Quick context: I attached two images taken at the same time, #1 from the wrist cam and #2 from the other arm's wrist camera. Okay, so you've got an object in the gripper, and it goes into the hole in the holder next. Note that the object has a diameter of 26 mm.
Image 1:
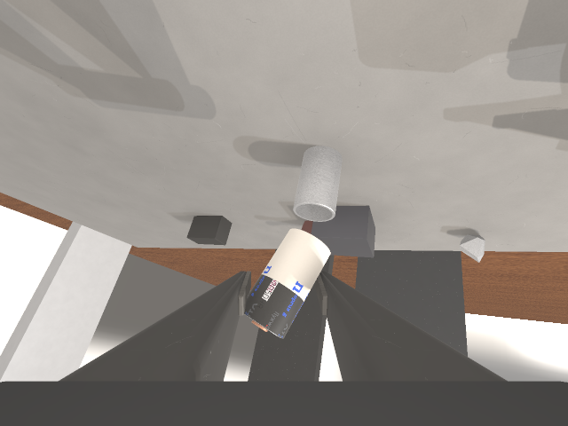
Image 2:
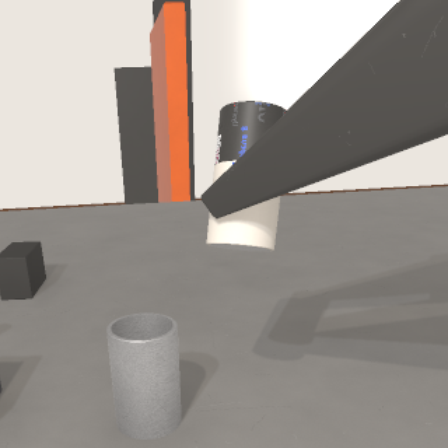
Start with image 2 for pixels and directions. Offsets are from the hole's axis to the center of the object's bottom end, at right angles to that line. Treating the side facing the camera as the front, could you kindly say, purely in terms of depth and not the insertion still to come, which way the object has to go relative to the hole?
Toward the back
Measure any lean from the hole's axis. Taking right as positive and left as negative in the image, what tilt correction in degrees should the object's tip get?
8°
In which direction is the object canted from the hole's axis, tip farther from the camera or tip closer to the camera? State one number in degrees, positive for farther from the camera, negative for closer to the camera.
-19
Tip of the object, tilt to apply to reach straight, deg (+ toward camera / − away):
-19°
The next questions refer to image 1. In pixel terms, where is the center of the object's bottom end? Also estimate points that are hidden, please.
(309, 242)
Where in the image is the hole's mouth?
(313, 212)
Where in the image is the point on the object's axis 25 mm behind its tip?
(286, 281)
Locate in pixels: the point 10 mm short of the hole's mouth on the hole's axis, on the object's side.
(311, 225)
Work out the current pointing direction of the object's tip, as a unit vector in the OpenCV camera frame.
[0.52, -0.78, 0.34]
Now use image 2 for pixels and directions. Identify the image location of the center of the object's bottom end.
(239, 248)
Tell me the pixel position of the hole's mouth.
(142, 326)
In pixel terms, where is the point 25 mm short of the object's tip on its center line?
(247, 181)
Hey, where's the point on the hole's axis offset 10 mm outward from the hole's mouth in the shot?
(140, 305)
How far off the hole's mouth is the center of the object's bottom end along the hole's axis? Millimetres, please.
38.9 mm
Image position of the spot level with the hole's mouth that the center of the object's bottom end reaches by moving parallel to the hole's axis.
(238, 339)
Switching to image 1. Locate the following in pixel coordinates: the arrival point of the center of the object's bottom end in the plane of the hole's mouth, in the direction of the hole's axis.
(319, 182)
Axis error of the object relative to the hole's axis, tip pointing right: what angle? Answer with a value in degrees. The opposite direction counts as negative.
20
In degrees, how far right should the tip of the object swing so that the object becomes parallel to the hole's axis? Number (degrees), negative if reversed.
-20
